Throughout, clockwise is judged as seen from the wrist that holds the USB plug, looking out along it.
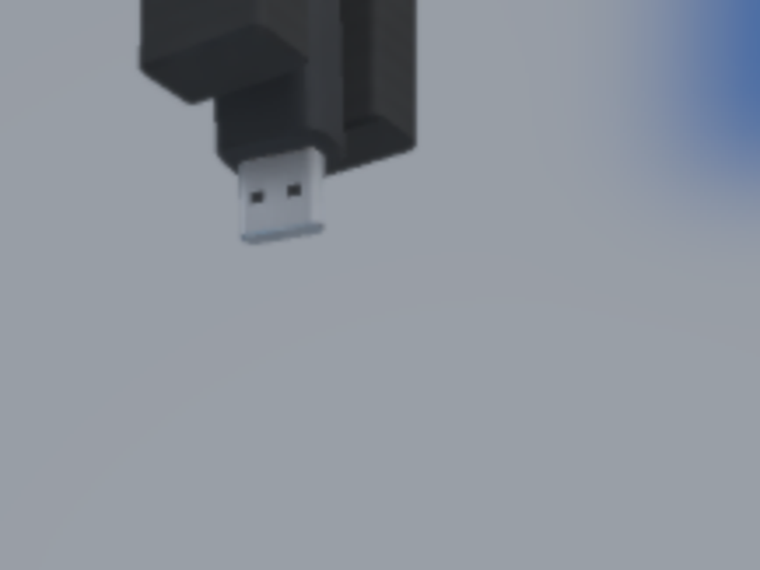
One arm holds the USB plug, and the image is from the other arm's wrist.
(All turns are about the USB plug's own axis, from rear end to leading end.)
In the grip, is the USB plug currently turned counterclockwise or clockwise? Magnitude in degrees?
11 degrees counterclockwise

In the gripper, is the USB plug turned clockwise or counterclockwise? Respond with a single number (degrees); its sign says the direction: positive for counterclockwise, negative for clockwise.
11
